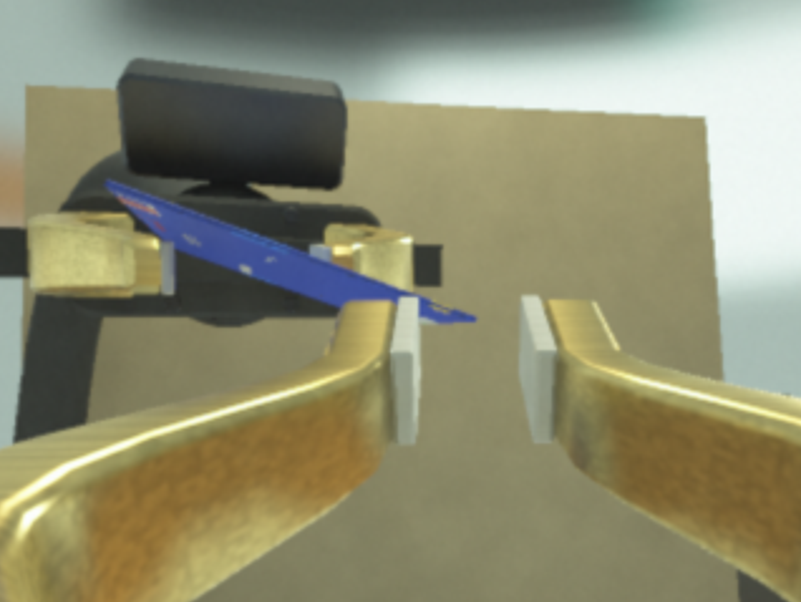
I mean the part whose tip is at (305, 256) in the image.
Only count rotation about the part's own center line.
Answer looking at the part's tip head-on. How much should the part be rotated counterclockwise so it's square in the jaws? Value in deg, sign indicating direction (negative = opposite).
19
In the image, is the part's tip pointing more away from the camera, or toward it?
Toward
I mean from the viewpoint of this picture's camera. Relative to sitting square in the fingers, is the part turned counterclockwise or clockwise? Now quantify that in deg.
Clockwise, 19°
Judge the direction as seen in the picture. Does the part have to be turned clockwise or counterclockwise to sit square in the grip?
Counterclockwise
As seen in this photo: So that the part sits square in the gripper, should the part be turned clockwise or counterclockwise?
Counterclockwise
